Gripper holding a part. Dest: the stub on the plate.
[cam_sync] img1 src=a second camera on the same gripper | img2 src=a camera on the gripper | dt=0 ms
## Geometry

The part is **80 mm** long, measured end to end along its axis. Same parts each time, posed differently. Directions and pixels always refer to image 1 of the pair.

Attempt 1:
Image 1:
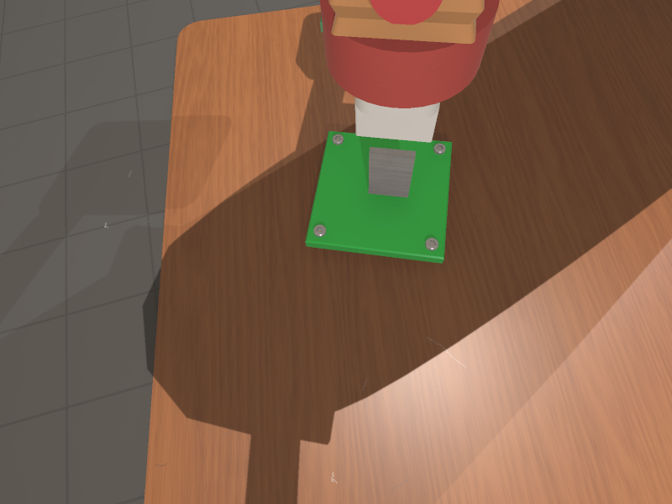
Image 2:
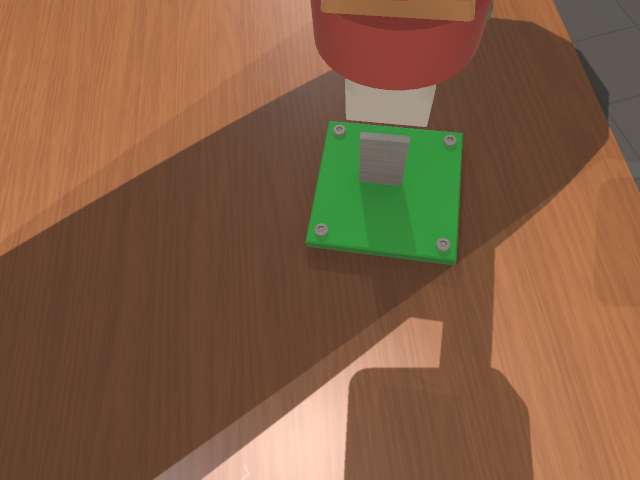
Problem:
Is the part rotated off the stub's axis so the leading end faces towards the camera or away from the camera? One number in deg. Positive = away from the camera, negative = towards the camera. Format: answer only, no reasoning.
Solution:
0.0
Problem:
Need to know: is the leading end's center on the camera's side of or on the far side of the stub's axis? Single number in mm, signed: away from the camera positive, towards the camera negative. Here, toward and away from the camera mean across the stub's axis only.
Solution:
0.0
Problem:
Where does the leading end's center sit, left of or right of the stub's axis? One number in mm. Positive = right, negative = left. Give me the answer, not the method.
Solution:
0.0
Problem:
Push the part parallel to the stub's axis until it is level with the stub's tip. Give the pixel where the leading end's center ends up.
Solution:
[392, 152]
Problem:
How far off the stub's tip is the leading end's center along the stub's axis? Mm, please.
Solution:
14.3 mm

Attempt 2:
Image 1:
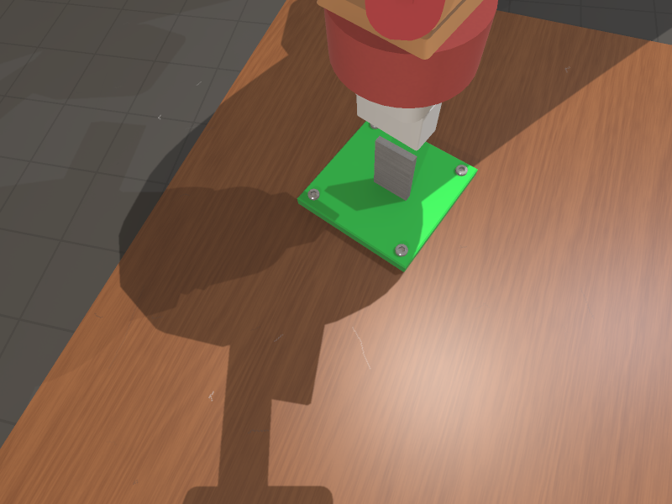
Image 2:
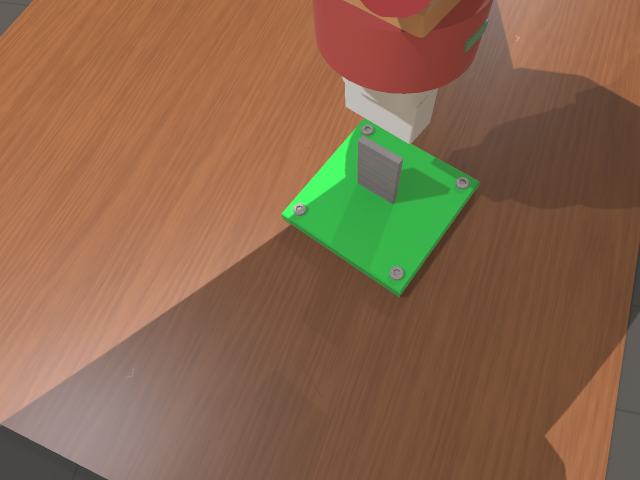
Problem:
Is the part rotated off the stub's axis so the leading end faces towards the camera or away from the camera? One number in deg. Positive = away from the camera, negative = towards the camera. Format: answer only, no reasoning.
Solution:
1.5
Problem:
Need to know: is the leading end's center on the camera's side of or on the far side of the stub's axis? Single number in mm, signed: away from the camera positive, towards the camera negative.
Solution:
-1.8
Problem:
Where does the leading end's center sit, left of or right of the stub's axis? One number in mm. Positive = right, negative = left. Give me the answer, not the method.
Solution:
-1.0
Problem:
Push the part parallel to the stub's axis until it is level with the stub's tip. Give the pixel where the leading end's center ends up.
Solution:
[392, 152]
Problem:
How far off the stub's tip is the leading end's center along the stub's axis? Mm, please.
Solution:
16.6 mm
